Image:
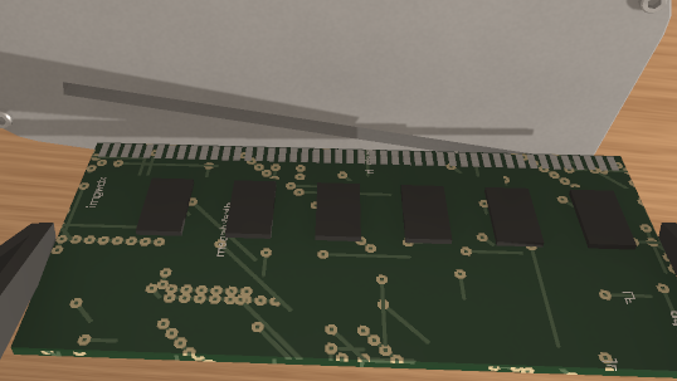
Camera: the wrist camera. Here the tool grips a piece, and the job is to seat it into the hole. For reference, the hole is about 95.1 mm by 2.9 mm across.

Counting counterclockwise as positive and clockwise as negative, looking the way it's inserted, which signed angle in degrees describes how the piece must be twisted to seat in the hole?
-10.3°
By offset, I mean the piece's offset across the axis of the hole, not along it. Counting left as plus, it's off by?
-6.3 mm
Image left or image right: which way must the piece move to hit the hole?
Image left
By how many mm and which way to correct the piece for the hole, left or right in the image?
6.3 mm left
